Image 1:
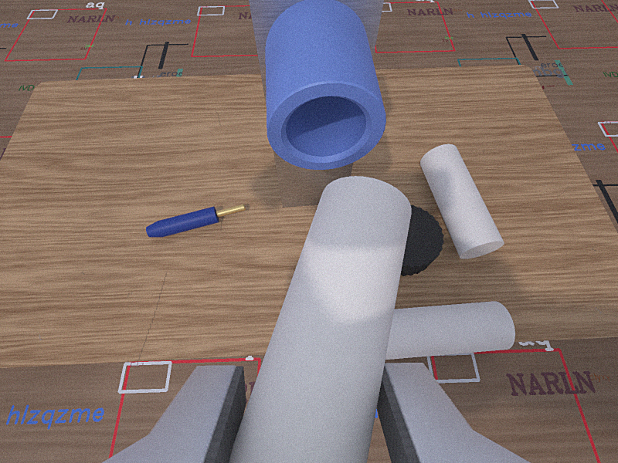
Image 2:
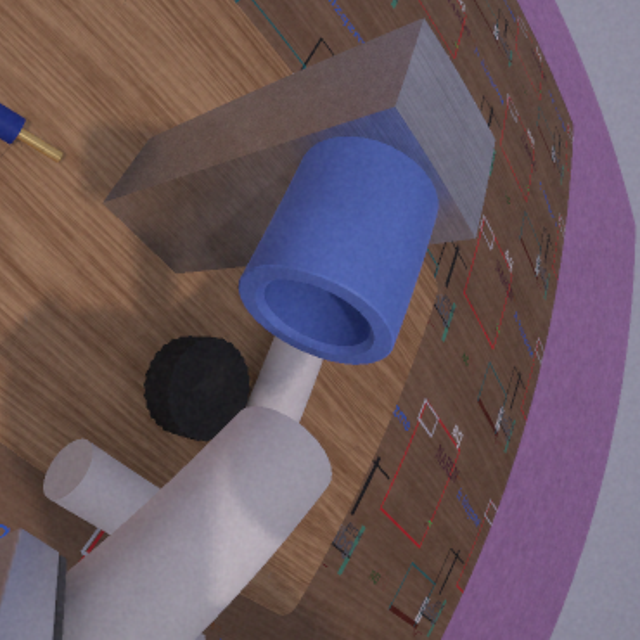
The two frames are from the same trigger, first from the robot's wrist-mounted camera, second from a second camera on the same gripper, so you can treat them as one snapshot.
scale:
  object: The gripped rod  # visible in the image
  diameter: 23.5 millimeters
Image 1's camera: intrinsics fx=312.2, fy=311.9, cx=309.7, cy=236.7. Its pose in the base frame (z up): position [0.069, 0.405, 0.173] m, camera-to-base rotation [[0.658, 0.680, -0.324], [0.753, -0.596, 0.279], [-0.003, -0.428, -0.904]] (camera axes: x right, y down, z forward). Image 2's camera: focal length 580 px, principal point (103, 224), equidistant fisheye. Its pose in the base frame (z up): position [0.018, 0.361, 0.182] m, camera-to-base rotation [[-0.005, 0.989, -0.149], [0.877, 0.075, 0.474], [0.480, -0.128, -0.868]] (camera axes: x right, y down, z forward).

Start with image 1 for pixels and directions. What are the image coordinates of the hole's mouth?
(326, 133)
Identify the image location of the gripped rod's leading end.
(364, 206)
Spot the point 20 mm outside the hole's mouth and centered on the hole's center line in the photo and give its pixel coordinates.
(333, 189)
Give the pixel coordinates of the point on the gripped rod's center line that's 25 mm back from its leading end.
(341, 294)
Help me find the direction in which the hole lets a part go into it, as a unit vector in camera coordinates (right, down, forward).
[-0.07, -0.90, 0.43]
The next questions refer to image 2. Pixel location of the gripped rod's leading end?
(281, 451)
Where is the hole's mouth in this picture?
(313, 320)
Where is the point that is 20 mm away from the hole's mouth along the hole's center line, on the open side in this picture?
(272, 403)
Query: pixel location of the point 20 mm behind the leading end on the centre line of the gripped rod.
(216, 522)
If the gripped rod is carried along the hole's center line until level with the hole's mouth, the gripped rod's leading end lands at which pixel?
(334, 340)
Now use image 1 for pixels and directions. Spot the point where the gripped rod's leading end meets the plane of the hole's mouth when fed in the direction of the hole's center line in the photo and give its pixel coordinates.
(351, 130)
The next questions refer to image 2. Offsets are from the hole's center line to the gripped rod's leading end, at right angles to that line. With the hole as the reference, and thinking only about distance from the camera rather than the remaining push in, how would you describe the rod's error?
Further from the camera than the target
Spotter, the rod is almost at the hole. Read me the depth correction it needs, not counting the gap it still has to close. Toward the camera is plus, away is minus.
+4.8 mm
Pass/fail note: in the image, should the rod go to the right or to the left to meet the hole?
To the left
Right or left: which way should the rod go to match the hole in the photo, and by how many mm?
Left, 5.9 mm
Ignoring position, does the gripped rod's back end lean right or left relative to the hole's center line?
left
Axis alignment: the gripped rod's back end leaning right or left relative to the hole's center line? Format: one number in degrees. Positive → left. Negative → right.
+12.4
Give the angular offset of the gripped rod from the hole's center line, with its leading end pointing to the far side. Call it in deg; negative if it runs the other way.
+17.6
